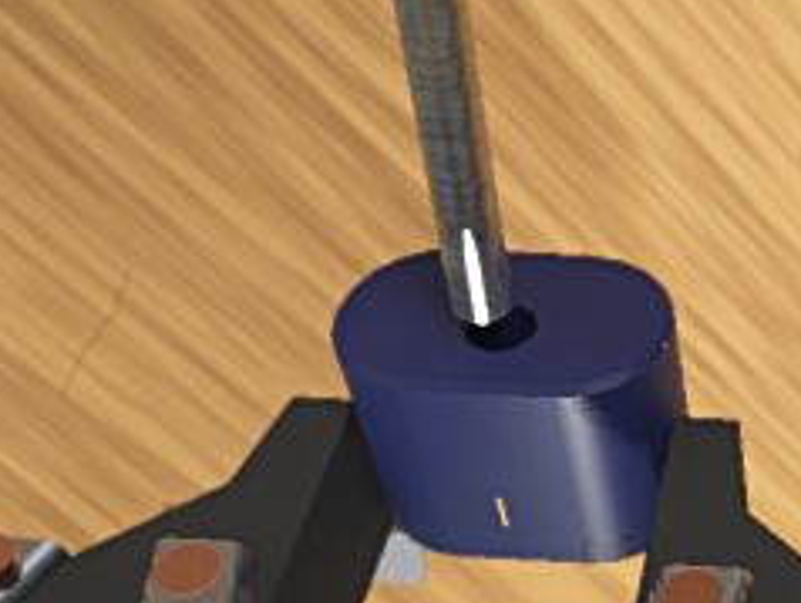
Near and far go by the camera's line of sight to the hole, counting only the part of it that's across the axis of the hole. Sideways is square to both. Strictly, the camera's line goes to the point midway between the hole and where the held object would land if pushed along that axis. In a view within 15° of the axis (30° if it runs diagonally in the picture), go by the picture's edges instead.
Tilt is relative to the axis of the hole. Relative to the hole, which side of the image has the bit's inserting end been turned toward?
Left

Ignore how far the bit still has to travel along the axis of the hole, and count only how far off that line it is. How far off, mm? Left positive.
0.9 mm

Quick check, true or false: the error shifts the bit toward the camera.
True
